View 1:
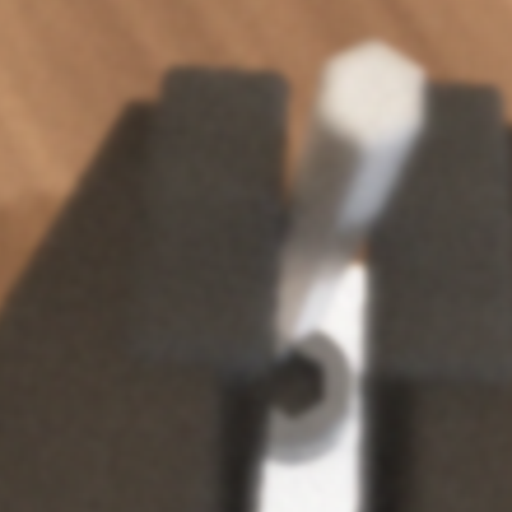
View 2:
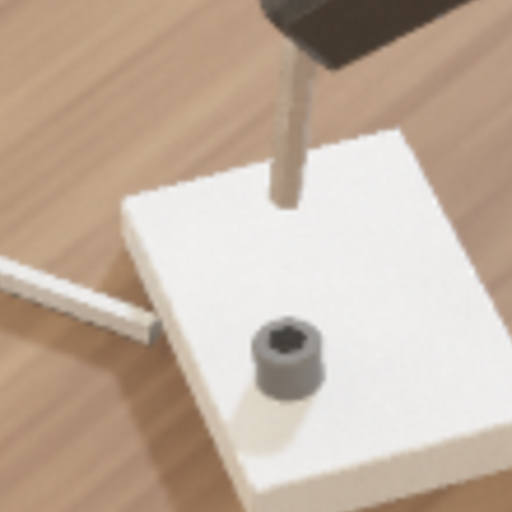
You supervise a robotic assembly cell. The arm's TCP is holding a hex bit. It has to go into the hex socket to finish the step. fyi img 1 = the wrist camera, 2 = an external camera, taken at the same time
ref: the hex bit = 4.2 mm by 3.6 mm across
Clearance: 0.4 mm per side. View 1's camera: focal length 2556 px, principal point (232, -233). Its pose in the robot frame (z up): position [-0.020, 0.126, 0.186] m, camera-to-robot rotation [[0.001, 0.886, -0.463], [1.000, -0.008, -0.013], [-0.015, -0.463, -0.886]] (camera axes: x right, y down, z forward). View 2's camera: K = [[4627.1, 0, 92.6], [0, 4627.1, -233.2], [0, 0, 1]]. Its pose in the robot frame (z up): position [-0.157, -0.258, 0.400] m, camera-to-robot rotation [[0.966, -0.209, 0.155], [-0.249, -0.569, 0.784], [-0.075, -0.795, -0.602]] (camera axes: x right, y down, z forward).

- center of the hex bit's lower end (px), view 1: (293, 305)
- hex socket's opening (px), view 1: (292, 383)
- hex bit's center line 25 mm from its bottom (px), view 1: (317, 241)
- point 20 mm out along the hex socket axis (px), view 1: (294, 300)
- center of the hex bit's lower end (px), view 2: (284, 201)
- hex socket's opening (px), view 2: (286, 340)
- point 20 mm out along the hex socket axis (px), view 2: (278, 215)
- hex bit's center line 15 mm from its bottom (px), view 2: (295, 97)
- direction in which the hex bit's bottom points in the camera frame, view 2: [-0.06, 0.84, 0.54]
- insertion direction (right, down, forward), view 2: [0.08, 0.80, 0.60]
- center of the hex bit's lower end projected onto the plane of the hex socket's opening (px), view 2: (294, 338)
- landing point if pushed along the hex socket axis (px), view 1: (291, 396)
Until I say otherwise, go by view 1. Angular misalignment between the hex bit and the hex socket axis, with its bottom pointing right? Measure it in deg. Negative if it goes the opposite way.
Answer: -2
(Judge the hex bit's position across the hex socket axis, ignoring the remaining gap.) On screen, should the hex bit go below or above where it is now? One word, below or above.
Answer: above
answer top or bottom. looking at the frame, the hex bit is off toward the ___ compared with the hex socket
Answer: bottom
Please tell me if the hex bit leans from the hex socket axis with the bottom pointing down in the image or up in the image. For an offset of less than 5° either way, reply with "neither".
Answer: up
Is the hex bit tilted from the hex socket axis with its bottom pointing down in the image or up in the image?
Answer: up
